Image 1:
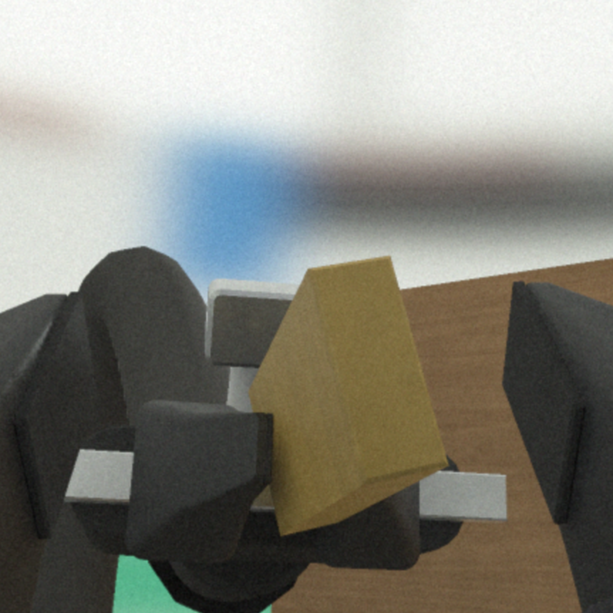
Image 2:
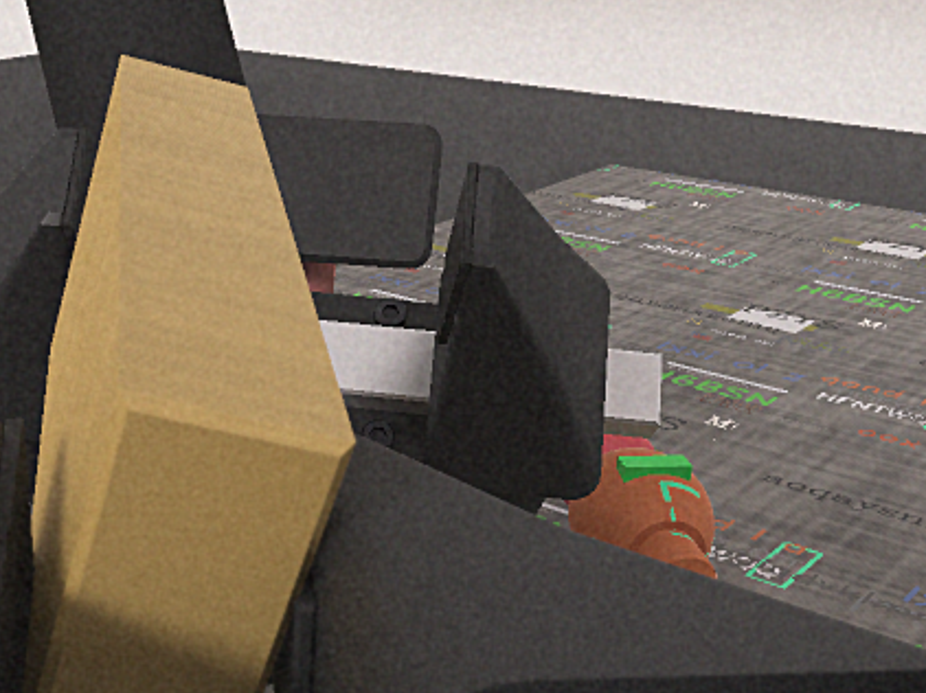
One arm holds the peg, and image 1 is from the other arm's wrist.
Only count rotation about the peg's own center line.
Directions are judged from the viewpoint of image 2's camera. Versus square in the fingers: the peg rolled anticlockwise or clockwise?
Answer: clockwise
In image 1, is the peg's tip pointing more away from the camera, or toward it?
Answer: toward
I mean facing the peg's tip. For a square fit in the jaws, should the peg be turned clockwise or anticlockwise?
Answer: clockwise
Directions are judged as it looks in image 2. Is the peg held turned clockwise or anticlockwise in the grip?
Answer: clockwise
